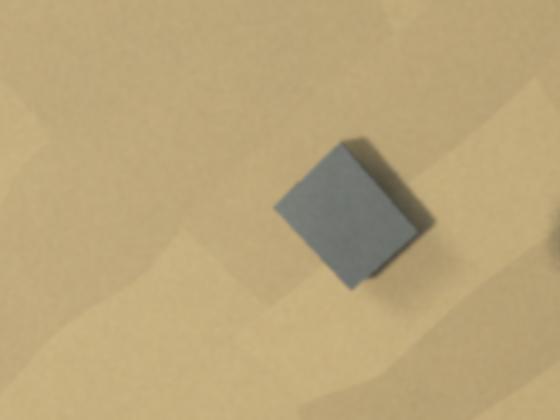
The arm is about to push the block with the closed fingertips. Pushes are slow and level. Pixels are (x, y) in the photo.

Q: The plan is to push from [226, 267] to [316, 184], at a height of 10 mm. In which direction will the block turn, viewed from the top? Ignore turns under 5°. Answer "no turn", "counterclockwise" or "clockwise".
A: clockwise
